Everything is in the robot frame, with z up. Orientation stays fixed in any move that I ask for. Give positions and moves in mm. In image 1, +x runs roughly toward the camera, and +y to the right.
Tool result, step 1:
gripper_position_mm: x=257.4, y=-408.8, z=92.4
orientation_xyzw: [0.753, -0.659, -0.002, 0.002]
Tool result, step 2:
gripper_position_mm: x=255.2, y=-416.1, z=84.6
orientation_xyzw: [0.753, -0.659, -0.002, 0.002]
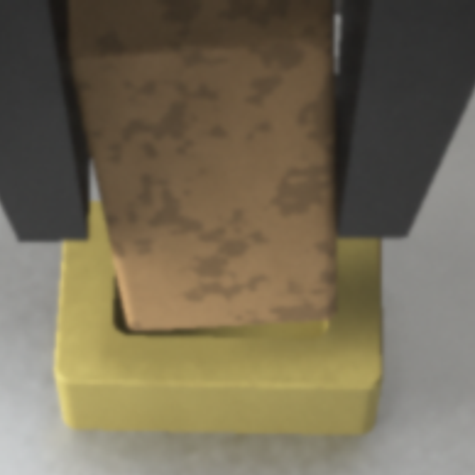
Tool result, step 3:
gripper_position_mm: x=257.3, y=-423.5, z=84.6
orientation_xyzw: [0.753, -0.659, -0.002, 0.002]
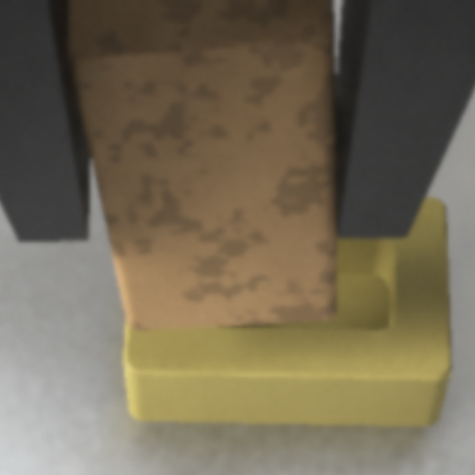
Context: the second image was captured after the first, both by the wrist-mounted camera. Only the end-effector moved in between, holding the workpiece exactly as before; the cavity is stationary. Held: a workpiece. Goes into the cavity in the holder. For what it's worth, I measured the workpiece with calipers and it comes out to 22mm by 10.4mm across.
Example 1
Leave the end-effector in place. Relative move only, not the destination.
x=0.0, y=0.0, z=0.0
